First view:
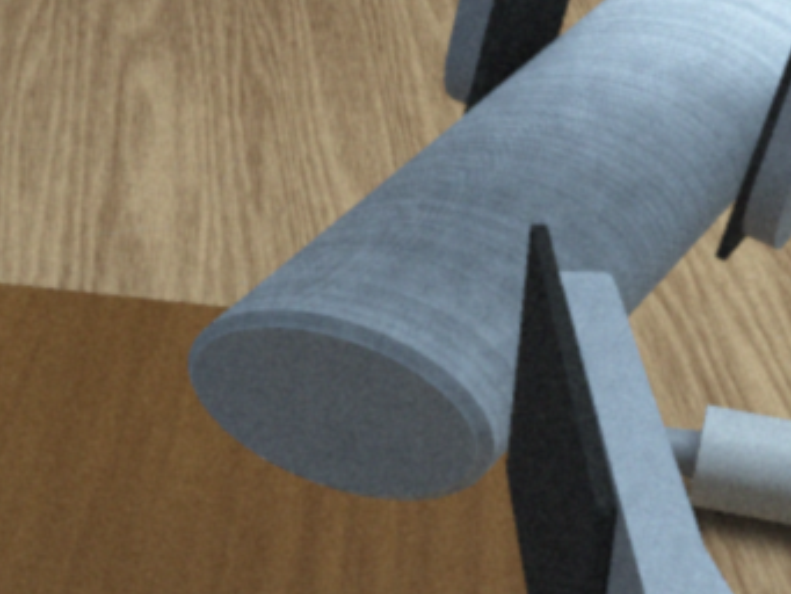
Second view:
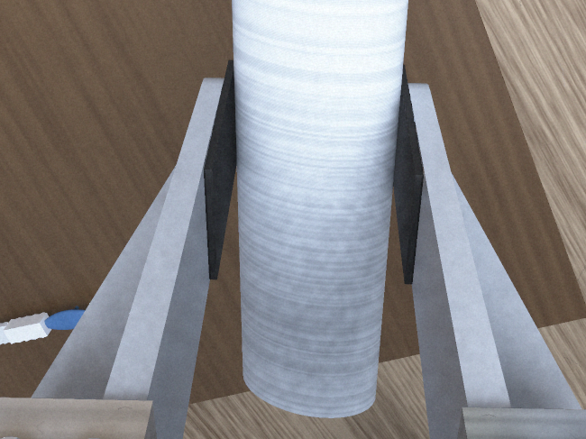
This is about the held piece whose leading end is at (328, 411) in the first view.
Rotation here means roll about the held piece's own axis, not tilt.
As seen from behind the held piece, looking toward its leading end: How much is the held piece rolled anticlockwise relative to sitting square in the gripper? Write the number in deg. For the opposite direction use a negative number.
-16
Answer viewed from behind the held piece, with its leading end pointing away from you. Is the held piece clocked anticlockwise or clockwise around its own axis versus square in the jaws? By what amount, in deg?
clockwise, 16°
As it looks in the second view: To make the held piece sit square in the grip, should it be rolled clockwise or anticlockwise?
anticlockwise
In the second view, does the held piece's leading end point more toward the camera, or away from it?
away
